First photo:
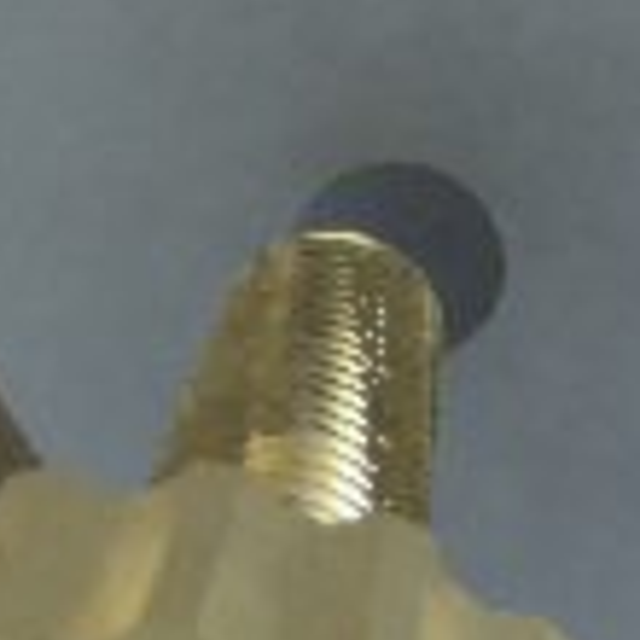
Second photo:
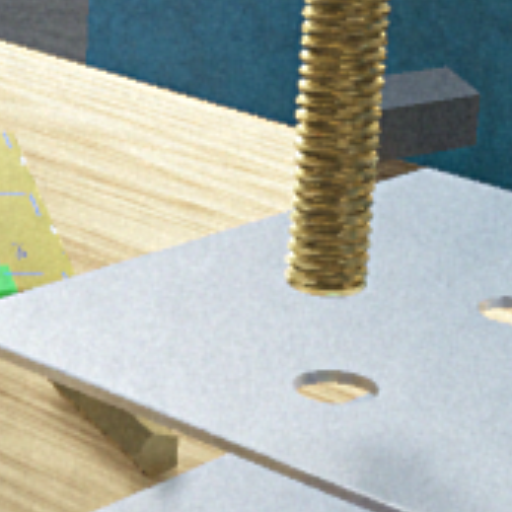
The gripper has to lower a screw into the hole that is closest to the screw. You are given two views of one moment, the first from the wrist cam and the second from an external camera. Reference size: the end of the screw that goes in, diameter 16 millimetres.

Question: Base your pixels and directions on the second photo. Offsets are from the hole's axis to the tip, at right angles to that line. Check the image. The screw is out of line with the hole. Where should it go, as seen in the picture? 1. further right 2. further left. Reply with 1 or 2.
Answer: 1

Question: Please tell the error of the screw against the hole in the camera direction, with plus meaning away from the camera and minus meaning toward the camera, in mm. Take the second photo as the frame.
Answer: -1.0 mm

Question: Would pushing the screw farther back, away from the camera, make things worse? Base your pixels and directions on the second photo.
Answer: No

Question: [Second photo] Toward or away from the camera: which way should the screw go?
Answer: Away from the camera
